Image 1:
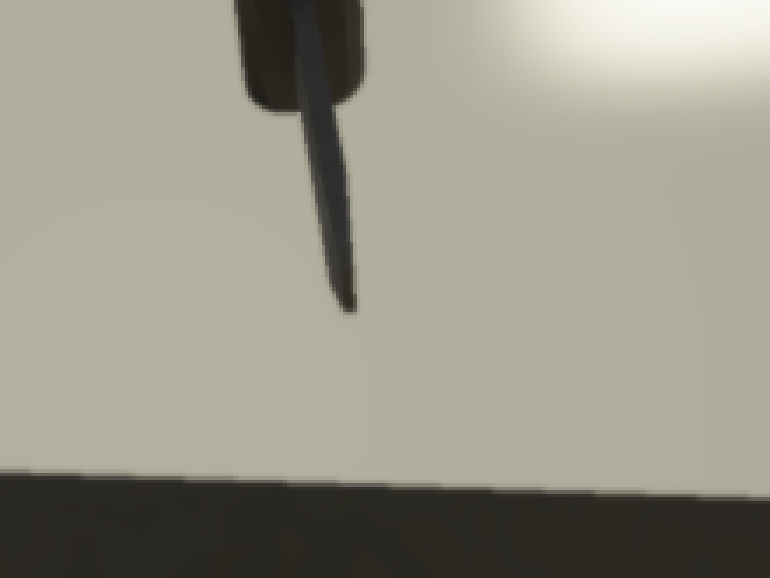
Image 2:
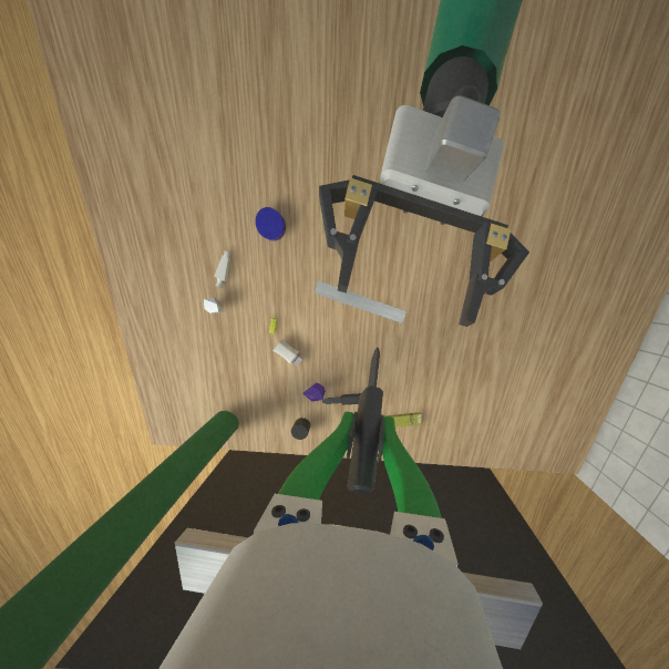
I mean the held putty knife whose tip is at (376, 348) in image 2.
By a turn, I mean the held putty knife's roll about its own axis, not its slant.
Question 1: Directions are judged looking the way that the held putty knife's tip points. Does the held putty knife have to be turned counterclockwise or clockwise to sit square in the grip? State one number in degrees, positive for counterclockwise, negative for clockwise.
19.3
